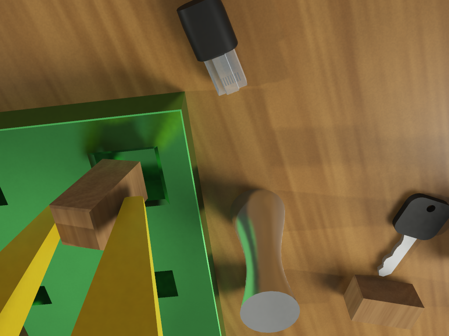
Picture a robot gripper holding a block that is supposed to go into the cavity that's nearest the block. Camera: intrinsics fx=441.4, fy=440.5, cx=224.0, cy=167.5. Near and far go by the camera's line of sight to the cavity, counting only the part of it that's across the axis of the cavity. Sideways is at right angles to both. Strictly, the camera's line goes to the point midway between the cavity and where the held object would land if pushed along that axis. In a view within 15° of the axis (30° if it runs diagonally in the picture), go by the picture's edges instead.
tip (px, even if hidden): (126, 177)
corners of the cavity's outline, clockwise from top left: (92, 157), (153, 150), (164, 201), (107, 207)
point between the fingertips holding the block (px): (98, 203)
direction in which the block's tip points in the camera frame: [0.31, -0.48, 0.82]
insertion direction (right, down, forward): [-0.01, -0.51, 0.86]
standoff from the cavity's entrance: 3.7 mm
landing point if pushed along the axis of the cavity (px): (128, 172)
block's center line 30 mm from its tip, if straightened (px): (109, 225)
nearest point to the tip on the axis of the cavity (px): (128, 184)

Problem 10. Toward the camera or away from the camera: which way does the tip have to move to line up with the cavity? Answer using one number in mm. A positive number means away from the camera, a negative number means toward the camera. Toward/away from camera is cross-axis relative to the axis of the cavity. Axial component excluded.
3.0

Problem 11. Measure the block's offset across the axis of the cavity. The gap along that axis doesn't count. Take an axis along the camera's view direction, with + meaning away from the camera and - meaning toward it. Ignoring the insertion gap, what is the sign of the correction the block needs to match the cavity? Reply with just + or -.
+

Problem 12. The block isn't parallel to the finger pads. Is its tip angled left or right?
right
